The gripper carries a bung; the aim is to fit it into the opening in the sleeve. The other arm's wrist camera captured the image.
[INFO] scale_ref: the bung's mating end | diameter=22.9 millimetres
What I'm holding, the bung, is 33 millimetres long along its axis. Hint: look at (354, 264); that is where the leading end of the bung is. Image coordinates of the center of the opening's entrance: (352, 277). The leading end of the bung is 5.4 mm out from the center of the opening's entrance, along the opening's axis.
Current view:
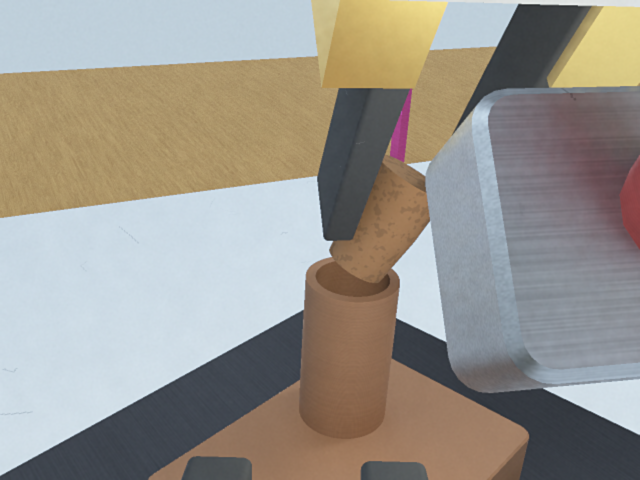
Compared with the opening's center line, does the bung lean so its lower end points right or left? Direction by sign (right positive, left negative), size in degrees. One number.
-27
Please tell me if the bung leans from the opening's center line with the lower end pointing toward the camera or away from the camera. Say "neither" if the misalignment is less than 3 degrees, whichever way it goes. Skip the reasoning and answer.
Toward
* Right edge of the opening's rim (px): (390, 280)
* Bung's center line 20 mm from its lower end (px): (389, 212)
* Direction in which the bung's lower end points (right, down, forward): [-0.50, 0.80, 0.32]
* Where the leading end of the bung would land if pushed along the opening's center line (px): (353, 279)
